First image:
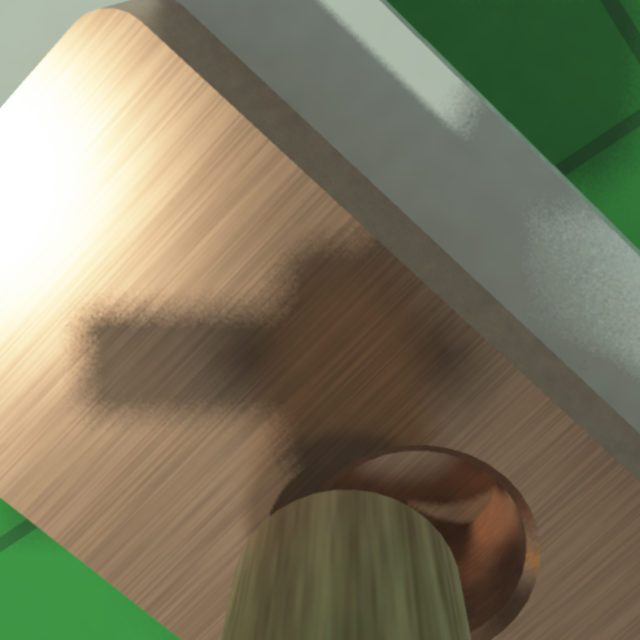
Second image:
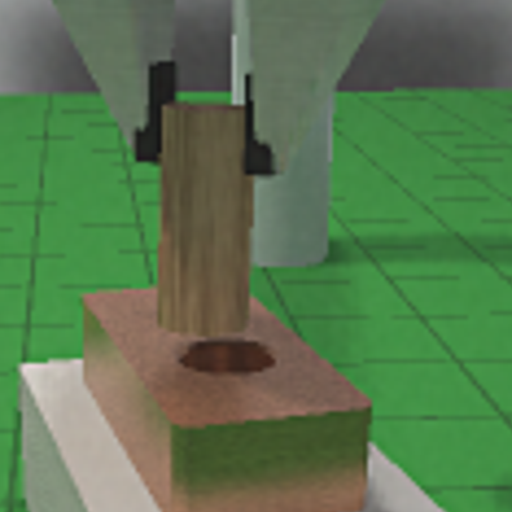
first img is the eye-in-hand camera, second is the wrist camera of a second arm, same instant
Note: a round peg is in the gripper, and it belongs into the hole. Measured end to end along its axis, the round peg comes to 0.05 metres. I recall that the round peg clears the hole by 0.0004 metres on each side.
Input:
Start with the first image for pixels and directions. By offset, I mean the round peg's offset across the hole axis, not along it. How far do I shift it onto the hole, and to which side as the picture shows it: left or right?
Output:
7 mm to the right
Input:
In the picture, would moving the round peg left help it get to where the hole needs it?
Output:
No
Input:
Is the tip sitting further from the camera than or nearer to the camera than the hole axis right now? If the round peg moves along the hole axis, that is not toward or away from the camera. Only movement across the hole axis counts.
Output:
nearer
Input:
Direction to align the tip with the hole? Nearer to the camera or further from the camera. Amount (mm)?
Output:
1 mm further
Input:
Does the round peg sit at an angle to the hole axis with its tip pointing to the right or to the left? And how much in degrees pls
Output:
0 degrees
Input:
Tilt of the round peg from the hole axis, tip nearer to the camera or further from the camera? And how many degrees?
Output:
3 degrees further
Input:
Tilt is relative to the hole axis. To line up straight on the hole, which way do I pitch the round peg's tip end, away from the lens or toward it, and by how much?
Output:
Toward the lens, 3°
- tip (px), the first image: (346, 595)
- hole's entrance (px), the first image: (416, 557)
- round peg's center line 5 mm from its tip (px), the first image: (346, 625)
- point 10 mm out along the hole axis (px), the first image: (423, 618)
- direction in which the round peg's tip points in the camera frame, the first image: [0.01, -0.22, 0.98]
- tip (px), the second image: (202, 323)
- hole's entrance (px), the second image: (227, 356)
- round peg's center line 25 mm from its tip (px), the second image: (206, 218)
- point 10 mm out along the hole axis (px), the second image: (228, 315)
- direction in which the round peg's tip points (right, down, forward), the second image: [-0.03, 0.95, 0.31]
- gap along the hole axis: 7 mm
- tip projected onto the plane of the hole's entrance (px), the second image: (201, 350)
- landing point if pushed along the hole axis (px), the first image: (346, 556)
